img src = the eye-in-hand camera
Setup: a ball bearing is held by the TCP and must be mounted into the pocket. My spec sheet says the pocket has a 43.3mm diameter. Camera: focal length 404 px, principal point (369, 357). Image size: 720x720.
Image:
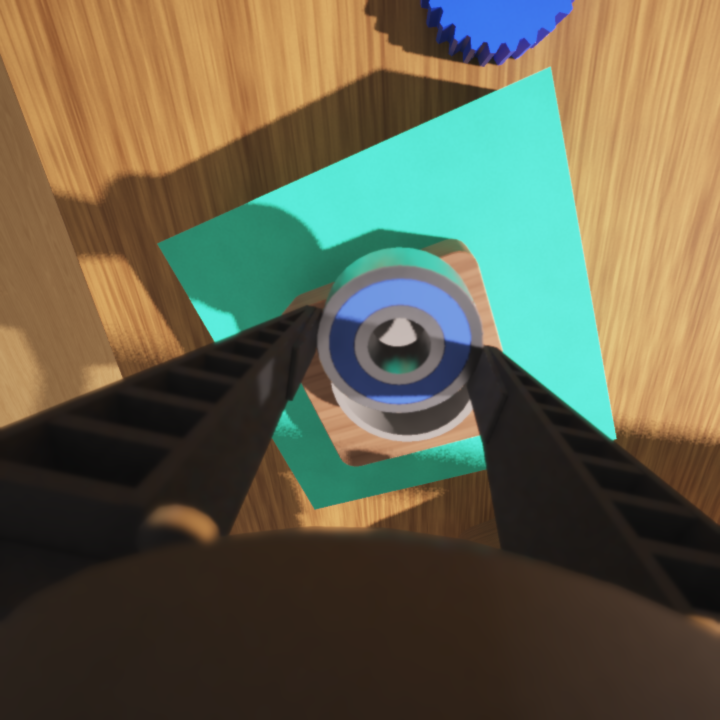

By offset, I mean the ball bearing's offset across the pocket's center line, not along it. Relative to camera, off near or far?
Near
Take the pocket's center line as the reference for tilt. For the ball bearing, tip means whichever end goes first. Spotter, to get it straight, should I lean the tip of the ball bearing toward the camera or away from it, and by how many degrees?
Away from the camera, 4°
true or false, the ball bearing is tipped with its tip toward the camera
true
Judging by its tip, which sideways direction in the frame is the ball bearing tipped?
Left
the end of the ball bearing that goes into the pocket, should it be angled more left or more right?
right
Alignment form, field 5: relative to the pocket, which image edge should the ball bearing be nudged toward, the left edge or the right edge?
Right edge
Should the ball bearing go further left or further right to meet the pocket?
right
